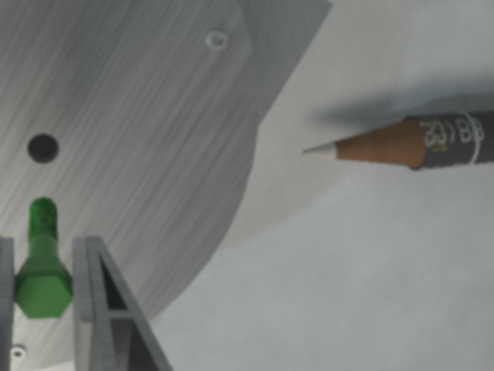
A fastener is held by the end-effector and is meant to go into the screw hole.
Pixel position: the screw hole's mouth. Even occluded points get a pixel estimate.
[43, 148]
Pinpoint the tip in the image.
[43, 208]
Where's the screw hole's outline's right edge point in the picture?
[59, 148]
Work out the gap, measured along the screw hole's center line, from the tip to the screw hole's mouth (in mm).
18.3
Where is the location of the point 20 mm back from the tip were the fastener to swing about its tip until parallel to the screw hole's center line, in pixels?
[43, 255]
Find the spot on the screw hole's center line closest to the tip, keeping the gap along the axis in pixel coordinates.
[43, 179]
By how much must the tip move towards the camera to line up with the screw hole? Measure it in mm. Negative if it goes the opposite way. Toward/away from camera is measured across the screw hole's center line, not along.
6.7
